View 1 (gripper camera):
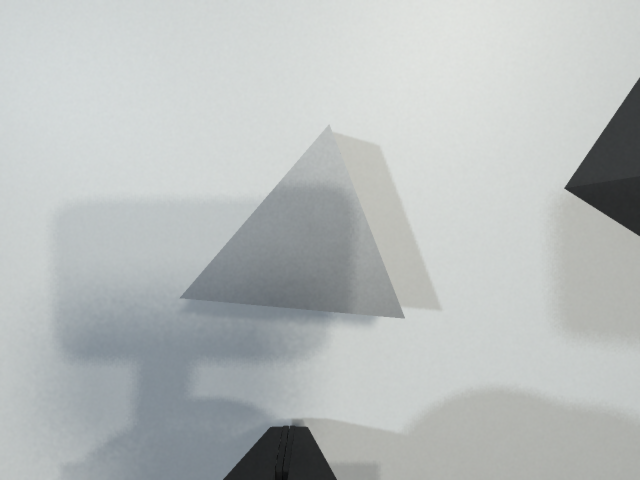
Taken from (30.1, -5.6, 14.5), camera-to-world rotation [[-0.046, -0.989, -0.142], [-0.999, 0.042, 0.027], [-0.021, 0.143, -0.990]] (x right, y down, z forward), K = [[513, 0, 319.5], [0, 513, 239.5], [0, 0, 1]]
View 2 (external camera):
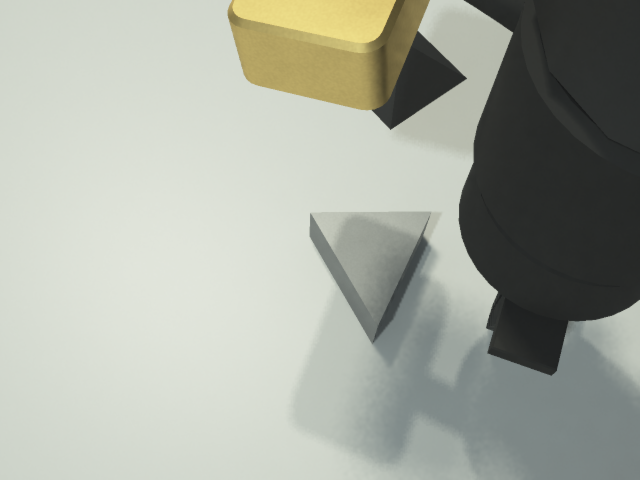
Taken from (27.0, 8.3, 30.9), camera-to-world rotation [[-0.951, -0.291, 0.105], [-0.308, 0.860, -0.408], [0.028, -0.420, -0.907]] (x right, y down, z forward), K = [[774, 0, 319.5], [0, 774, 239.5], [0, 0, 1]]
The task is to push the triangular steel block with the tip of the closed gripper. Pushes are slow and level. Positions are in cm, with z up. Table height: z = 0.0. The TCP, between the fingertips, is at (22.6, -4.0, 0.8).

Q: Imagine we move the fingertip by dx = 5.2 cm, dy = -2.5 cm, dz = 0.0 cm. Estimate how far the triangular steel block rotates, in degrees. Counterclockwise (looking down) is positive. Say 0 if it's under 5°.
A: 28

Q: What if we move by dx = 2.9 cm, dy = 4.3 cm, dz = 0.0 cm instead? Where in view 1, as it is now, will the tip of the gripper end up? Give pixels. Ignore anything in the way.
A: (130, 340)

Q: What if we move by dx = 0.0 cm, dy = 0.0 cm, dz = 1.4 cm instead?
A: (285, 459)
